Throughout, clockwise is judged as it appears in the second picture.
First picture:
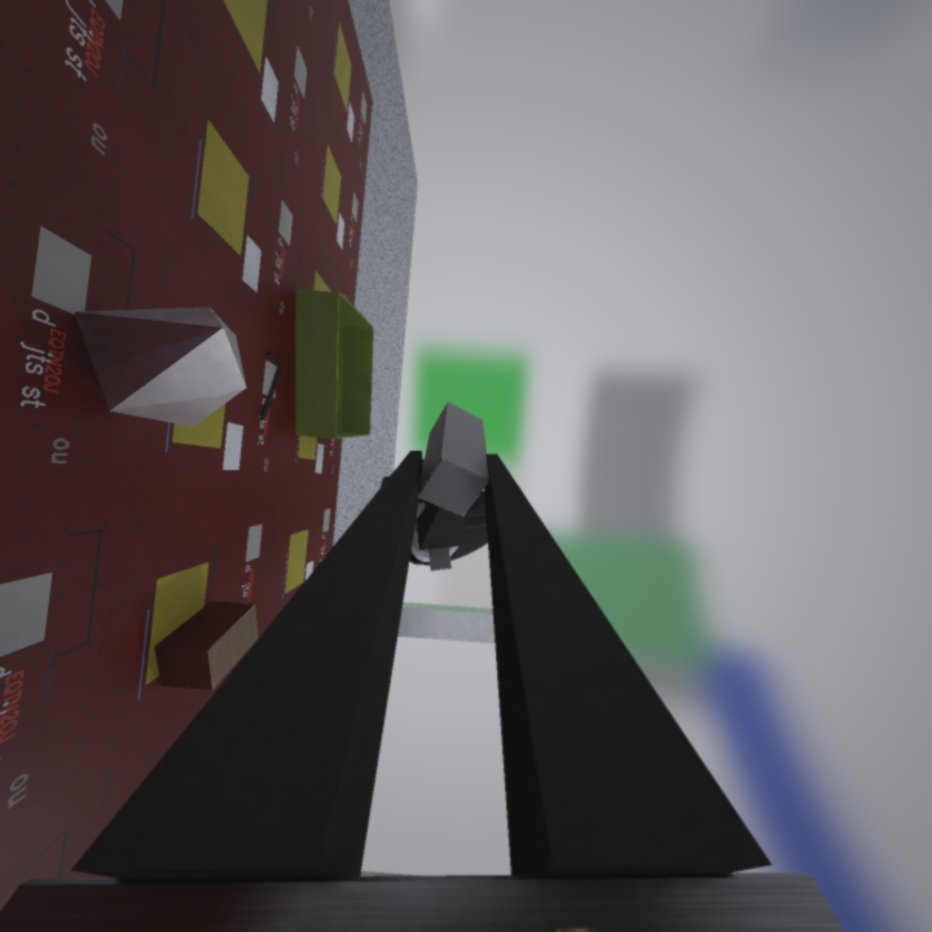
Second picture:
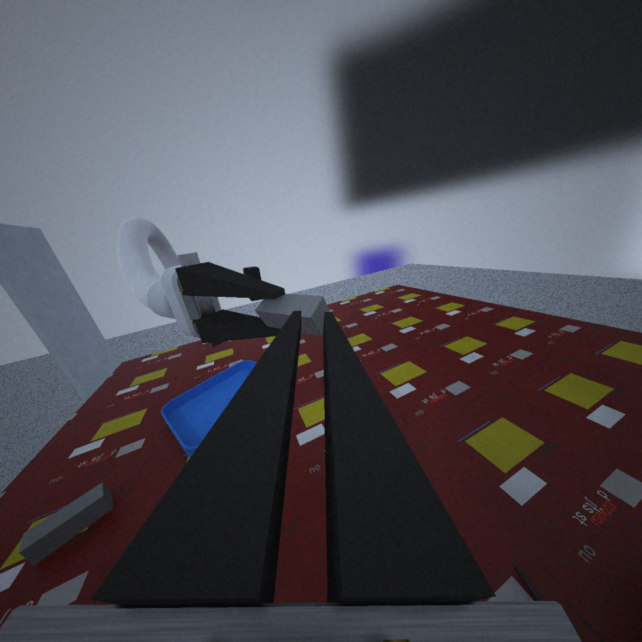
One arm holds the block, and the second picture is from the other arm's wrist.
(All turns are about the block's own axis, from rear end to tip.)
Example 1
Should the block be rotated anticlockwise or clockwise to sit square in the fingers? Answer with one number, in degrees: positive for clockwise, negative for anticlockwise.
26.8

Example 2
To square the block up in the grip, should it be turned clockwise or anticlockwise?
Clockwise
